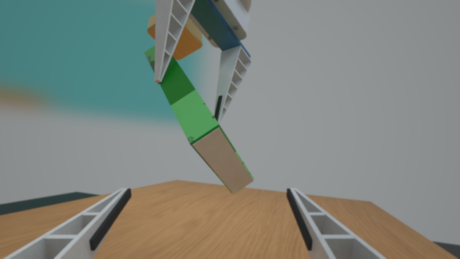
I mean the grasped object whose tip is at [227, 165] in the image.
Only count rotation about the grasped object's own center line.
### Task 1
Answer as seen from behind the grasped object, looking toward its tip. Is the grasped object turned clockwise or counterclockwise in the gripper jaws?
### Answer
counterclockwise

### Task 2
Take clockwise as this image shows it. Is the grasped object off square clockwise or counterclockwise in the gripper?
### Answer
clockwise

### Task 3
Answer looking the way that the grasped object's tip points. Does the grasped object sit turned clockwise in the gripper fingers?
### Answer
no

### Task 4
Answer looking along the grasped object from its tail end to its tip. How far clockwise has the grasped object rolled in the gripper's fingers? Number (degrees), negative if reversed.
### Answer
-12

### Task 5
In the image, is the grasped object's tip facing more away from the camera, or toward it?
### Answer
toward
